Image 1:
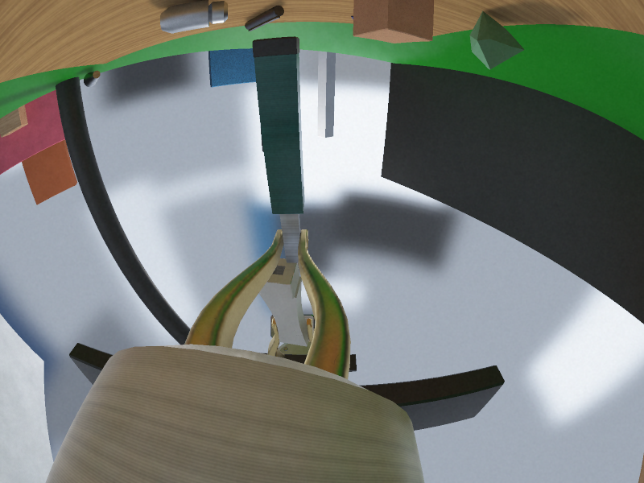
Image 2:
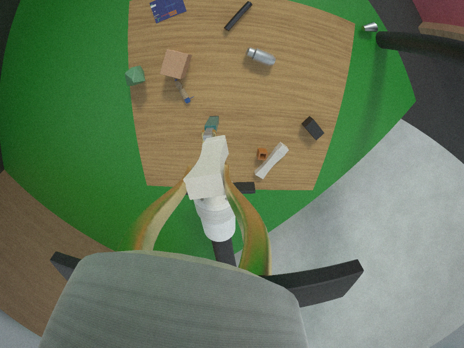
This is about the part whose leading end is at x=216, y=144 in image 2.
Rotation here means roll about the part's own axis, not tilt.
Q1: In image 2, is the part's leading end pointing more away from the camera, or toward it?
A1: away
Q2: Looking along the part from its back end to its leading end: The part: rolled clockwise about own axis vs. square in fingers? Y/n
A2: no
